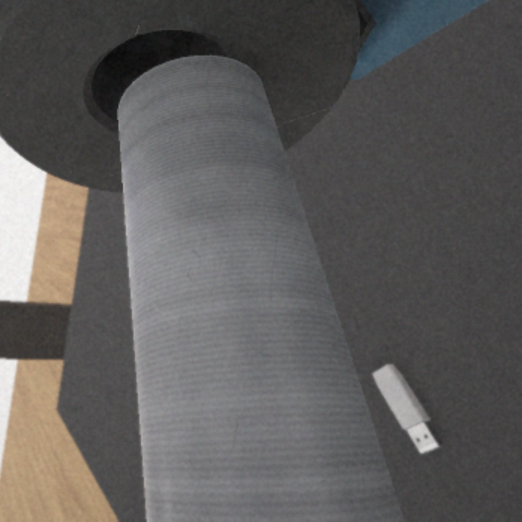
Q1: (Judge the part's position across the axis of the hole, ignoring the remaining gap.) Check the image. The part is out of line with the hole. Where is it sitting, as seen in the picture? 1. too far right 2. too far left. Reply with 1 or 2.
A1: 1
